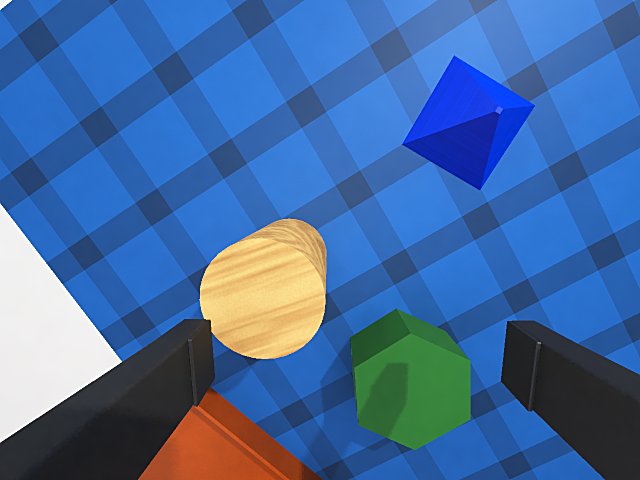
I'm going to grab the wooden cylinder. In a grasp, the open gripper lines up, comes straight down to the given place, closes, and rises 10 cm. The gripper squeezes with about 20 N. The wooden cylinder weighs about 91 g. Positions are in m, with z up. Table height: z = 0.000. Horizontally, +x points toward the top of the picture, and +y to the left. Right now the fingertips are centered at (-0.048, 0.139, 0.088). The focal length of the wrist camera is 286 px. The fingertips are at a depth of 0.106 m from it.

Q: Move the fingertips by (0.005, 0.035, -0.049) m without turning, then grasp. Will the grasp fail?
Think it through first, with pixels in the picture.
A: Open fingertips: (184, 290) and (381, 290)
Their height above the table: 0.039 m
Way in: clear.
The fingers overlap it by 0.042 m from their tips.
Width at the pads: 0.048 m
Once gripped, the pads press on it head-on.
Weight: about 91 g
Center of mass: (279, 272), 0.012 m horizontally from the middle of where it's gripped
The pads can hold that.
Answer: No

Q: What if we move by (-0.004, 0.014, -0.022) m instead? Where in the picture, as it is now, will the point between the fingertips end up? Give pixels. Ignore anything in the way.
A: (320, 331)

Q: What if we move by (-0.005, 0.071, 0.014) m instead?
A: (147, 383)
